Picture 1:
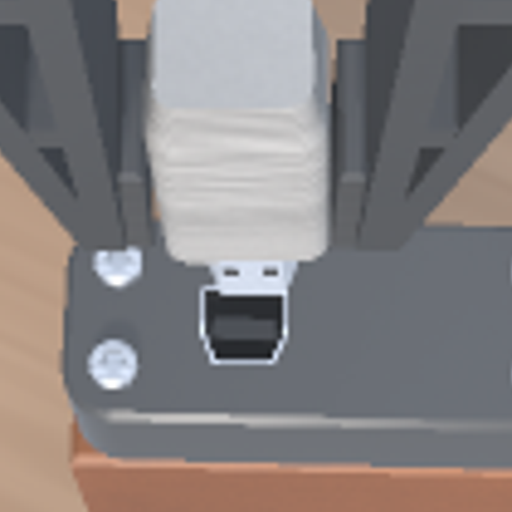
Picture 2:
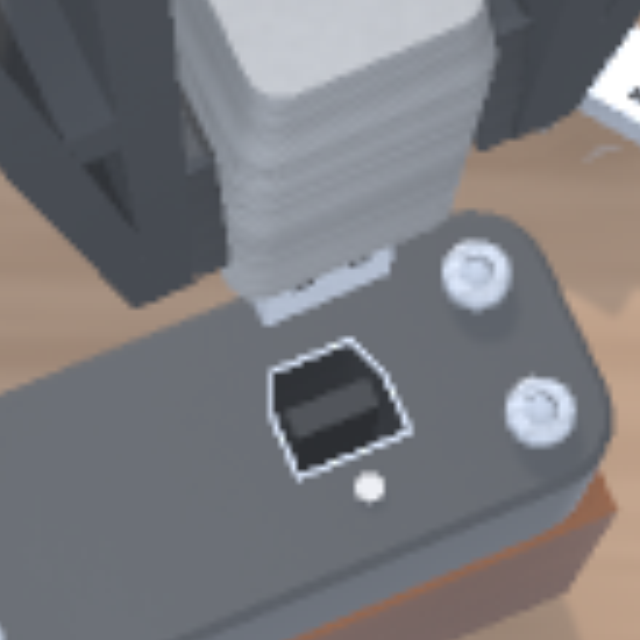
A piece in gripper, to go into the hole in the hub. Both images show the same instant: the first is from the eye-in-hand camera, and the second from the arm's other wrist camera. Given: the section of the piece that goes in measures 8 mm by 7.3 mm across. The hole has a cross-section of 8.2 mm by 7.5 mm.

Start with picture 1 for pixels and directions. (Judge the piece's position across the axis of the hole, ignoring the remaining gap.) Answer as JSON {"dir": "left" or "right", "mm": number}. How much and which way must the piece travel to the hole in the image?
{"dir": "left", "mm": 1.2}

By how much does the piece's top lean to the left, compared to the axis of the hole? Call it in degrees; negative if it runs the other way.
1

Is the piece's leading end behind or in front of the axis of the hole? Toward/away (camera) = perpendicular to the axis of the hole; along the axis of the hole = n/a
in front

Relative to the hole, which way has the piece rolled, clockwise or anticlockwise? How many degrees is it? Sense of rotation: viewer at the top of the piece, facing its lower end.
2° anticlockwise

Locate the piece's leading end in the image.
(253, 256)

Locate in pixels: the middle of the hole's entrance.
(244, 326)

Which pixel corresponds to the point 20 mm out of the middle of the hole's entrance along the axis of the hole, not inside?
(239, 255)

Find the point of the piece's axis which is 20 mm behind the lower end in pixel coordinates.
(243, 159)

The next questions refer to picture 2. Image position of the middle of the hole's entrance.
(332, 405)

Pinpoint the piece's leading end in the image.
(300, 248)

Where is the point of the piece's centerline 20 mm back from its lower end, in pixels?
(316, 123)

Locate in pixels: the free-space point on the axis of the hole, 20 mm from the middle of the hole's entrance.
(339, 320)

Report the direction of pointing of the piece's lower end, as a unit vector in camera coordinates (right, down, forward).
[-0.03, 0.23, 0.97]

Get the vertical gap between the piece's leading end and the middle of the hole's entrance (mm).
27.4

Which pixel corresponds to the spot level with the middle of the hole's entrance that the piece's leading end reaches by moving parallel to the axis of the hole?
(297, 375)

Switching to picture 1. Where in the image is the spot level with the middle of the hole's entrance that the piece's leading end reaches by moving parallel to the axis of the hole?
(257, 354)
